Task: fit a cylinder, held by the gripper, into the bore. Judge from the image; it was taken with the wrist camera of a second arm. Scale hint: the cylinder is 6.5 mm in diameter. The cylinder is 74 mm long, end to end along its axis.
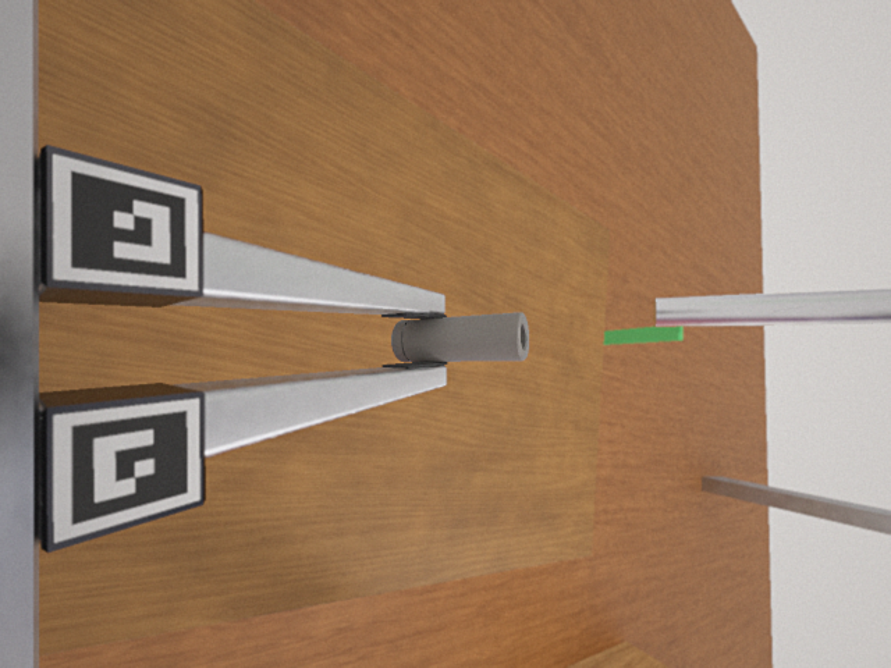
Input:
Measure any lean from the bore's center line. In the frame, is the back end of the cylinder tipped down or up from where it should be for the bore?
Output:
down

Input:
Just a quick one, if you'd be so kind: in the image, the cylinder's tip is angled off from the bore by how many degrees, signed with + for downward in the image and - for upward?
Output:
-2°

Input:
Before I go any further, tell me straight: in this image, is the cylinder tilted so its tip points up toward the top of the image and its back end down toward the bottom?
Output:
Yes

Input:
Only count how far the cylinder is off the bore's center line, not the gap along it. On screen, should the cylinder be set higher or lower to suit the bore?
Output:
lower

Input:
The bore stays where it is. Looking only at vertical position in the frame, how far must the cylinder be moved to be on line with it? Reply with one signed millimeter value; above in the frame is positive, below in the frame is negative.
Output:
-4.3 mm

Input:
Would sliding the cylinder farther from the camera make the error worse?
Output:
No
